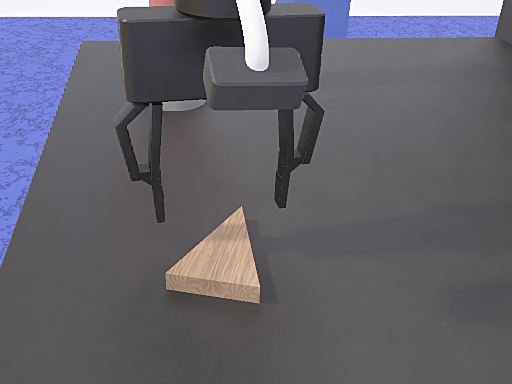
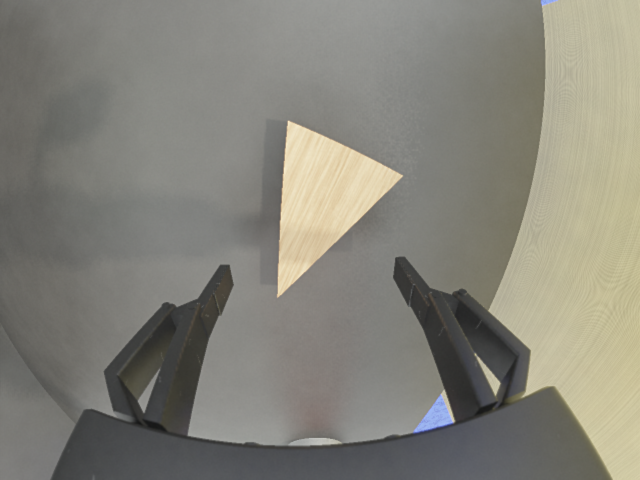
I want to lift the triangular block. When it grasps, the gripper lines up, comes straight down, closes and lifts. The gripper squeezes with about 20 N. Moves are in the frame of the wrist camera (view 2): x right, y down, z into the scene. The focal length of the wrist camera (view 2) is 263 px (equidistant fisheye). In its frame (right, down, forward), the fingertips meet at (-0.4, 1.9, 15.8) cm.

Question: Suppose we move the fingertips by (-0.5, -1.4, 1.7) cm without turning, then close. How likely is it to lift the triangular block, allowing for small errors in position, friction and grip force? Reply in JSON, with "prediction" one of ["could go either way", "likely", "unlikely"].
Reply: {"prediction": "likely"}

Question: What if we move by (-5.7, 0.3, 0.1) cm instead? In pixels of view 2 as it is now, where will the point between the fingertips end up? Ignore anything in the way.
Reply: (223, 275)
